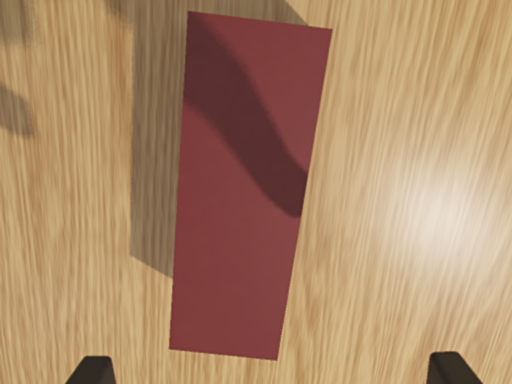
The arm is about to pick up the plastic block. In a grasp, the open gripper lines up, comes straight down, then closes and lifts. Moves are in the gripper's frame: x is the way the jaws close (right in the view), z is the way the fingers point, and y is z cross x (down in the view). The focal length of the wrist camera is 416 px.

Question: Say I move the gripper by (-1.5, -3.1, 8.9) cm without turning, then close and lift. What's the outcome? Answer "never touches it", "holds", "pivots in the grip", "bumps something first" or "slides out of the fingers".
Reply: holds

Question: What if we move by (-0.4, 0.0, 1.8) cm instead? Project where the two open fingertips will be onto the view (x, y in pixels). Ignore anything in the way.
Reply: (121, 342) and (397, 339)

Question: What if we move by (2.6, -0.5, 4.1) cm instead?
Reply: (210, 292) and (455, 288)
